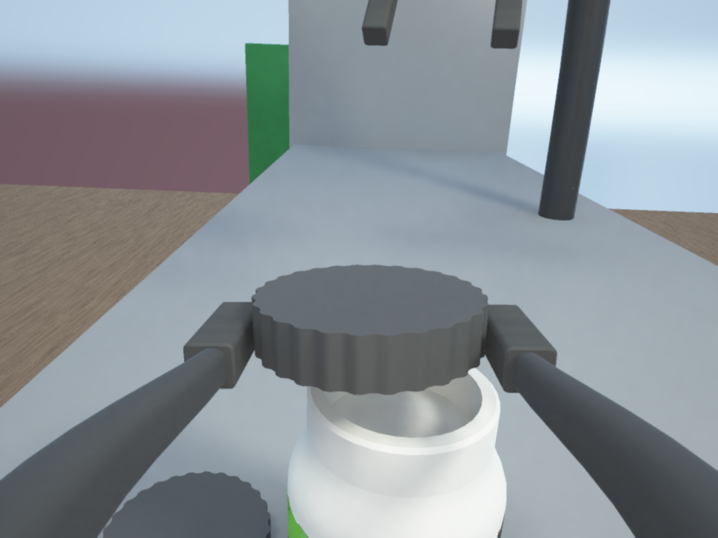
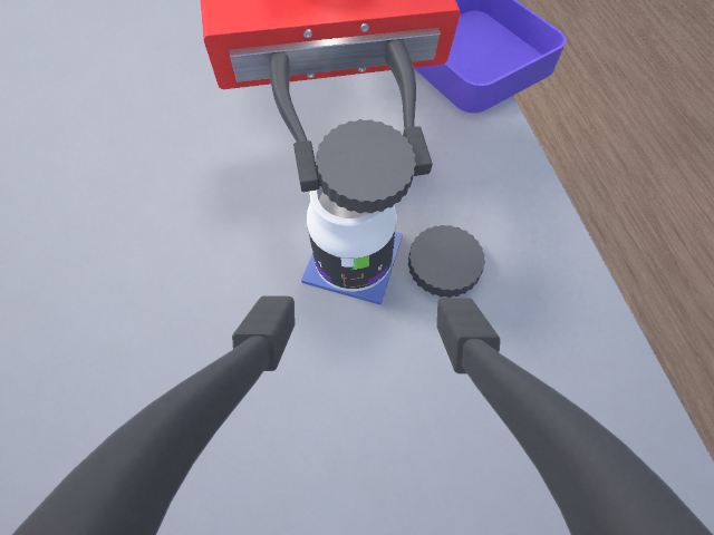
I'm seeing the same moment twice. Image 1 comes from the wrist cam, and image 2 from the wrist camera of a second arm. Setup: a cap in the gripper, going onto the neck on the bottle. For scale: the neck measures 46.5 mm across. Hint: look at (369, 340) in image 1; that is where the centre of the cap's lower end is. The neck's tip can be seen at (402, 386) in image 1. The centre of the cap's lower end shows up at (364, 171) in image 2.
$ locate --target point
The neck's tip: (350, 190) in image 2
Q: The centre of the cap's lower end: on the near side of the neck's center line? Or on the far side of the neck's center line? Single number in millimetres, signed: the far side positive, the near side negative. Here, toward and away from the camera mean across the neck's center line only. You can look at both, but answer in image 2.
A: 2.7

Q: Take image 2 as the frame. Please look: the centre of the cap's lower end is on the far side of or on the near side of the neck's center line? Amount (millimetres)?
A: 2.7 mm to the far side

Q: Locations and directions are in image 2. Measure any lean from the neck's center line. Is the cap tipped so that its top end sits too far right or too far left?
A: right

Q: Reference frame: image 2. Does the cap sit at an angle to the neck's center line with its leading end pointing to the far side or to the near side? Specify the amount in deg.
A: 5° to the far side

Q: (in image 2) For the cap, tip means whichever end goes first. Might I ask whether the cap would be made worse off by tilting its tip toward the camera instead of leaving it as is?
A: No

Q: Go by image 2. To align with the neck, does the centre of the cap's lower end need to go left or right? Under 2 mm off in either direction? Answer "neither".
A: Left

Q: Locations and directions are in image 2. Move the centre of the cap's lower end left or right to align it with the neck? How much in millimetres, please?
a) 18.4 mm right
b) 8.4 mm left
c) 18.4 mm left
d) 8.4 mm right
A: b

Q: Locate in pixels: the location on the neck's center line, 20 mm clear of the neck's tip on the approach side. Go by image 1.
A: (408, 312)

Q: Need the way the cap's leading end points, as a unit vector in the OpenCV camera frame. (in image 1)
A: [0.00, 0.97, 0.25]

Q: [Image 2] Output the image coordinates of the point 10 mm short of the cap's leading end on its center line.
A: (365, 160)

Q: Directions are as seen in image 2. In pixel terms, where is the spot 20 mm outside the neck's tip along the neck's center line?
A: (349, 167)

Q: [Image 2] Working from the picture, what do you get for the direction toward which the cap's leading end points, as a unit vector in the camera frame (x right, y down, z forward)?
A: [-0.04, 0.40, 0.92]

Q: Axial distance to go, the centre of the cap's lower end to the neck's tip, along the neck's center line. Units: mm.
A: 12.9 mm

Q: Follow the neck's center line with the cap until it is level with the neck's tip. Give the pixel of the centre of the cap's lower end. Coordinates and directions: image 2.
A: (364, 186)

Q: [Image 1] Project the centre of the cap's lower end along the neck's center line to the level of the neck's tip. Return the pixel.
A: (366, 387)
